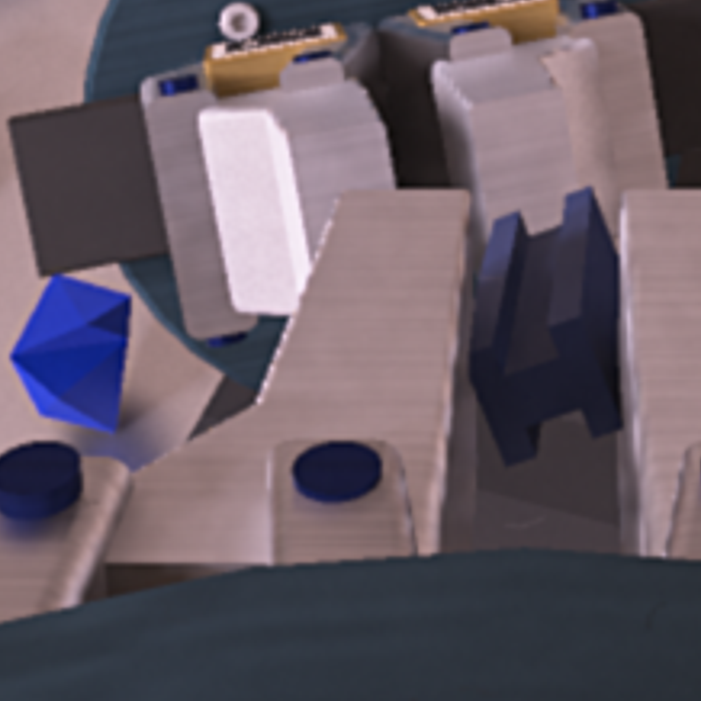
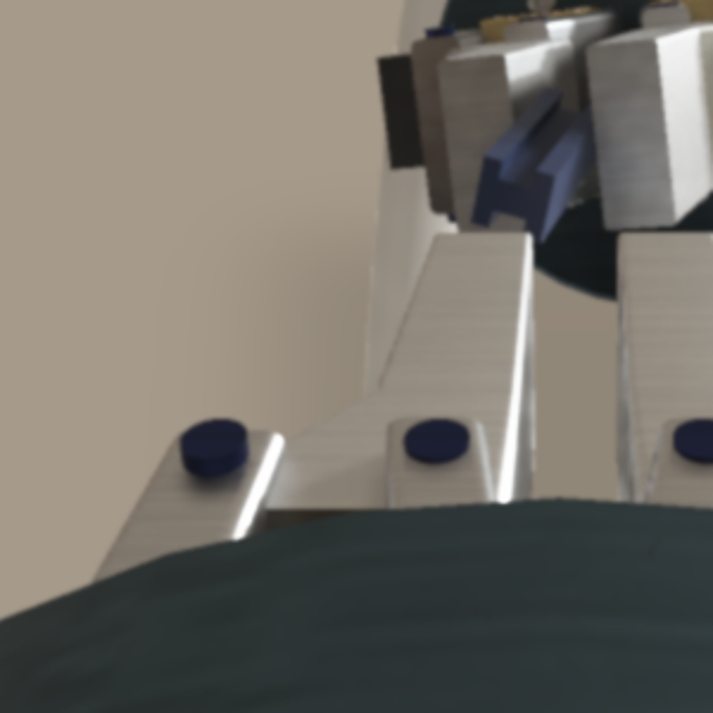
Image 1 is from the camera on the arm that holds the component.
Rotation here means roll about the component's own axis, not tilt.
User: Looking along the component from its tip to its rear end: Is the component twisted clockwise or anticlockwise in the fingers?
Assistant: Clockwise
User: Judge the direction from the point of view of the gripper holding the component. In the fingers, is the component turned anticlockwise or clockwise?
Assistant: Anticlockwise
